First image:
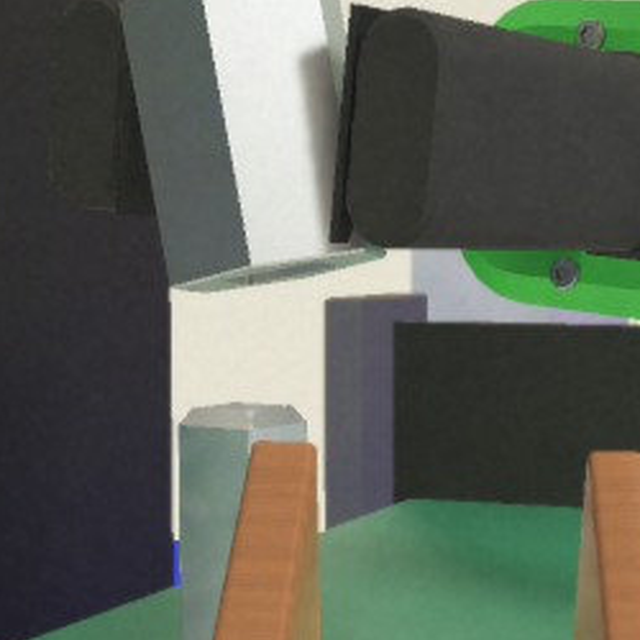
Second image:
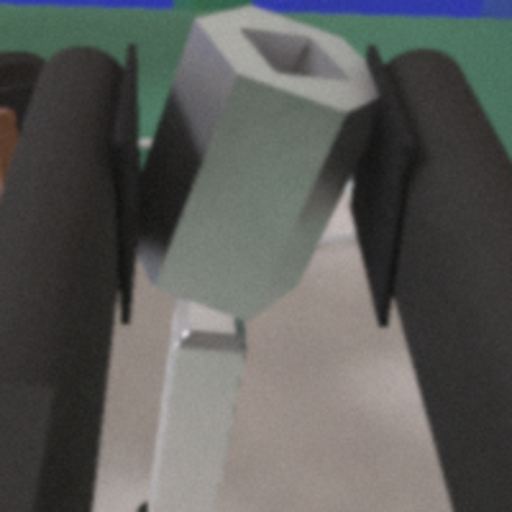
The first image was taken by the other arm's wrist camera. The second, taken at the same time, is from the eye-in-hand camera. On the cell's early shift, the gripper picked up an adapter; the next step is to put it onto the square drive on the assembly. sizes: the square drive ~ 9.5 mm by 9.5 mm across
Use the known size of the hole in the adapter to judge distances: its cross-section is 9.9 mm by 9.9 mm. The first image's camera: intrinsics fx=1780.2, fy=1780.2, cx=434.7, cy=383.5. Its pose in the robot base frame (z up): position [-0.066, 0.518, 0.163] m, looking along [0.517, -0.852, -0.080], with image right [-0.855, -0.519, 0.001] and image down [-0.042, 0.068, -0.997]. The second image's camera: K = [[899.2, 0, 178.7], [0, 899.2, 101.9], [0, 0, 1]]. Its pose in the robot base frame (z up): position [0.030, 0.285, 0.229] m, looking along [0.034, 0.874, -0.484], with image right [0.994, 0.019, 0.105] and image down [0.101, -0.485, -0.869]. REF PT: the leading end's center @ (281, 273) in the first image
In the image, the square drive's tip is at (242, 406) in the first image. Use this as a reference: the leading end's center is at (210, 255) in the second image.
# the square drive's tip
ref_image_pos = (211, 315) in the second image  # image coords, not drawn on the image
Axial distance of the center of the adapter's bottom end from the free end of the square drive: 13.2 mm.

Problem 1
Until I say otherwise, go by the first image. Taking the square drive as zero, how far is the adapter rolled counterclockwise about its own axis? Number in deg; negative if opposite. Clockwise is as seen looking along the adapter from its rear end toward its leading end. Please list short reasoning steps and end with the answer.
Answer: Across its leading end, its midline runs from (187, 291) to (376, 254)
Matched to the square drive, that would run from (205, 291) to (361, 253)
So it's rolled about 23° counterclockwise
Final answer: 23
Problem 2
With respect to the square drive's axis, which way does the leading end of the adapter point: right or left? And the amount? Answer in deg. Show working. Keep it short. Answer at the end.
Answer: Leading end at (281, 273)
20 mm back along its center line: (245, 77)
If it were straight, that would be at (280, 72)
The difference has a component of 34.5 px left
At about 10.04 px/mm, that's 34.5 / 10.04 = 3.4 mm
Its rear end leans asin(3.4 / 20) = 10° that way, so its leading end points right
Final answer: Right, 10 degrees
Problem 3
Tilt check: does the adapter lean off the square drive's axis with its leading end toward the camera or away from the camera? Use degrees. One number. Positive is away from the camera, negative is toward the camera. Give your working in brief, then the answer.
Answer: If it were straight, the adapter would be seen about 89° from end-on
It's seen about 95° from end-on
Its rear end leans 95 - 89 = 6° away from the camera, so its leading end points toward the camera
Final answer: -6
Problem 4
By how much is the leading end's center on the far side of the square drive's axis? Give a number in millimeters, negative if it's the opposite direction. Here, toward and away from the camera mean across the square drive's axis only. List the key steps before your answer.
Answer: The first image: leading end at (281, 273), square drive at (242, 406)
The second image: leading end at (210, 255), square drive at (211, 315)
Let g be the gap along the axis, d the offset away from the first image's camera, and s the offset to the right in the first image
s ≈ 3.9 mm
In the first image it looks 13.3 mm out along the axis: 1.0 g + 0.09 d = 13.3
In the second image it looks -1.4 mm across the axis (right is positive): 0.69 d - 0.72 s = -1.4
Solving: g = 13.1 mm, d = 2.0 mm
Final answer: 2.0
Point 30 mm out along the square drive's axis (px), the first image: (240, 102)
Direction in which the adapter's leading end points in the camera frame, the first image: [0.18, 0.98, -0.01]
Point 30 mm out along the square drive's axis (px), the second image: (242, 122)
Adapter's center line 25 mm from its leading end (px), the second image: (282, 82)
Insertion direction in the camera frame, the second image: [-0.10, 0.87, 0.48]
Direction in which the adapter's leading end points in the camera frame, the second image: [-0.30, 0.84, 0.45]
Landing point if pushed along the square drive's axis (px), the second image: (197, 335)
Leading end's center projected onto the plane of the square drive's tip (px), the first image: (282, 403)
